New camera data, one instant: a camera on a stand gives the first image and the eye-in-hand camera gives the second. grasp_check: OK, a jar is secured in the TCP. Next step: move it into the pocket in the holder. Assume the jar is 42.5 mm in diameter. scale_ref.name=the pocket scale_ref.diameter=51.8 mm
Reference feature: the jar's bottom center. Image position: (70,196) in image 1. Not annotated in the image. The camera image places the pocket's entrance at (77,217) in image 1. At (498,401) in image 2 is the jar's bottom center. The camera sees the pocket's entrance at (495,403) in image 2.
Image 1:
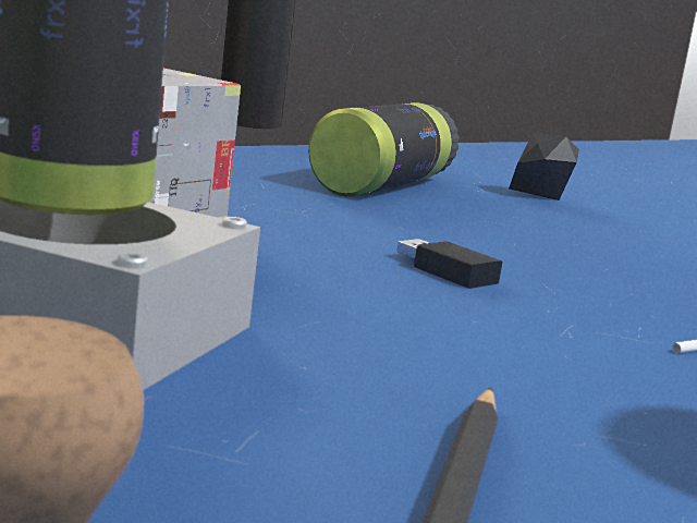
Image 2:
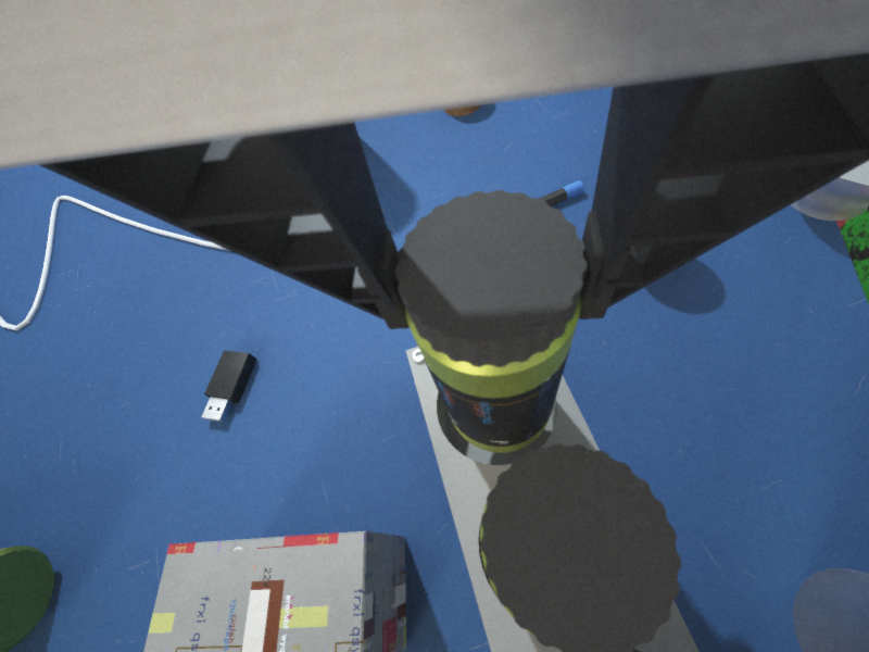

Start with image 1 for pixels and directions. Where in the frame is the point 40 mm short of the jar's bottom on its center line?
(78,41)
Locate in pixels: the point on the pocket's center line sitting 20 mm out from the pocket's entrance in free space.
(82,142)
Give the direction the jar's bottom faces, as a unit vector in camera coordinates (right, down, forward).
[-0.13, 0.96, 0.26]
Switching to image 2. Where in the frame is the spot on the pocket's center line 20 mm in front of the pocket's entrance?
(493,387)
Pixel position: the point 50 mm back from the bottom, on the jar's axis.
(494,351)
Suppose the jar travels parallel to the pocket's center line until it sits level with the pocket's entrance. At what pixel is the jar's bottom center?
(499,406)
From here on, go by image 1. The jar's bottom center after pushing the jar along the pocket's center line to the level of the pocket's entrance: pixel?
(68,217)
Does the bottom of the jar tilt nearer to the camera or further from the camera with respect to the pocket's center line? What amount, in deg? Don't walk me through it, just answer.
0 degrees
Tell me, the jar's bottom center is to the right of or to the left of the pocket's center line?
left
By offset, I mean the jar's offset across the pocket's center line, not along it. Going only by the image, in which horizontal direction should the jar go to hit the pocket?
Rightward
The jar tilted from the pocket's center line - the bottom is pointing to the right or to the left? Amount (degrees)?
0 degrees
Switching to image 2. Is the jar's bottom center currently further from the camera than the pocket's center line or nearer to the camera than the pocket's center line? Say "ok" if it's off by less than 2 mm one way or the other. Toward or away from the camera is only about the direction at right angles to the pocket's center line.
ok
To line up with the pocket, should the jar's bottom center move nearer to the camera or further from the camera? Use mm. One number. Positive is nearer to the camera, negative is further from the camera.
-1
